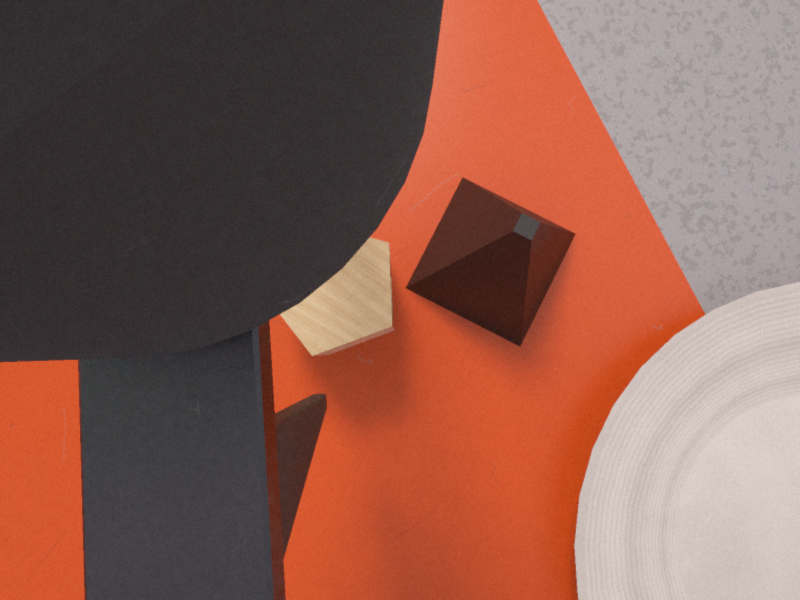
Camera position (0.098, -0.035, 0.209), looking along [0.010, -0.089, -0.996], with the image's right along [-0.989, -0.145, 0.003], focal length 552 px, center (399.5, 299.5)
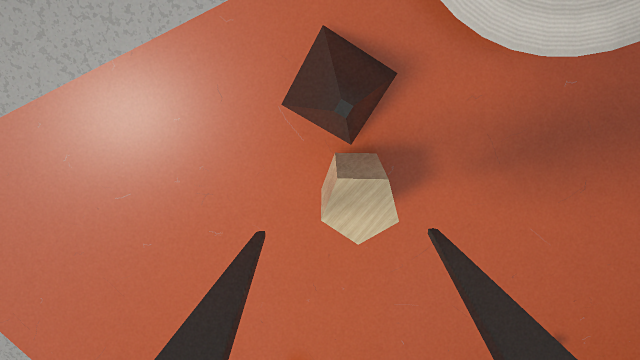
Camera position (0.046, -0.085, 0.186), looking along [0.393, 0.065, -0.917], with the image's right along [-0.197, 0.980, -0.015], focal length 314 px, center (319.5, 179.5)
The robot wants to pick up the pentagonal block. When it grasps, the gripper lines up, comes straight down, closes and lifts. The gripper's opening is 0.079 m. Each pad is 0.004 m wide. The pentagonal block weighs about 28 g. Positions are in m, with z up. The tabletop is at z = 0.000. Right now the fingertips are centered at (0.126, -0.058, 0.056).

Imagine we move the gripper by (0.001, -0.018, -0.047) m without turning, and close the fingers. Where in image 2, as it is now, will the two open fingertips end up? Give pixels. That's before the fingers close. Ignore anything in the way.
(250, 188) and (377, 186)

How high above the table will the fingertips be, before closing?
0.009 m

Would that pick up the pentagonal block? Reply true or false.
false

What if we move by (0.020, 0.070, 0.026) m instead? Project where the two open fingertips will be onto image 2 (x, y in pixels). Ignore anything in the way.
(402, 329) and (580, 328)

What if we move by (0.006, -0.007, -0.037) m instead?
(263, 205) and (394, 203)

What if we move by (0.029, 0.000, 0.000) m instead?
(258, 279) and (409, 277)

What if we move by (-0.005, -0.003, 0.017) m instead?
(252, 245) and (436, 242)

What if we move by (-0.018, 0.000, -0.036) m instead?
(280, 172) and (419, 169)

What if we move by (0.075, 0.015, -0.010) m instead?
(277, 329) and (406, 328)

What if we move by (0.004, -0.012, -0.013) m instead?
(246, 222) and (396, 220)

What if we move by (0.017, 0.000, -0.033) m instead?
(270, 226) and (401, 224)
